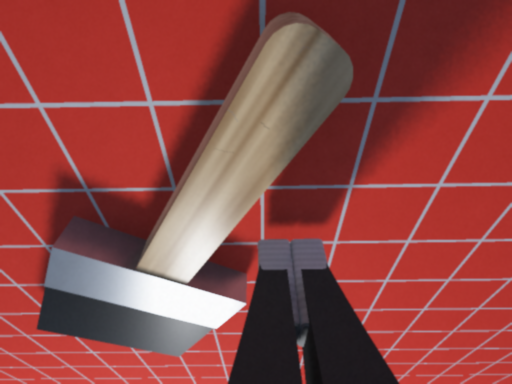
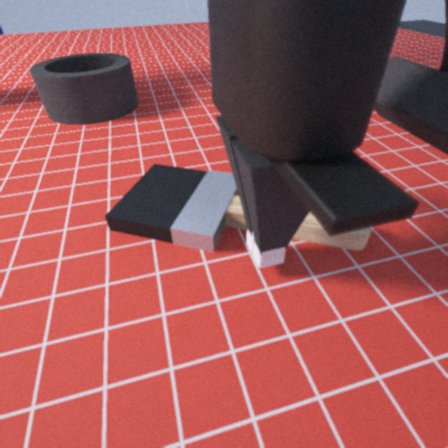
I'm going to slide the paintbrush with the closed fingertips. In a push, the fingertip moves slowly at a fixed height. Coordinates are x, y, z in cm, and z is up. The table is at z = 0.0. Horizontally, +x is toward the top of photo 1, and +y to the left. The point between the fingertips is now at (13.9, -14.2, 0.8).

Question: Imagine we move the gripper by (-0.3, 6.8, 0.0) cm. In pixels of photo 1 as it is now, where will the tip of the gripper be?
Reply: (91, 258)

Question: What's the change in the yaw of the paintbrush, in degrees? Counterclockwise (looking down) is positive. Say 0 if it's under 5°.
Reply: 37

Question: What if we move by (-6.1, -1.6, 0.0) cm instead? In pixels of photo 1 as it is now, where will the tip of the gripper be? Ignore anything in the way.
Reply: (312, 328)

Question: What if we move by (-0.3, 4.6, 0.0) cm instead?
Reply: (152, 257)

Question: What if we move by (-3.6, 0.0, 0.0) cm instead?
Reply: (281, 304)

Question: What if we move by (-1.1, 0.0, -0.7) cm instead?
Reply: (284, 254)
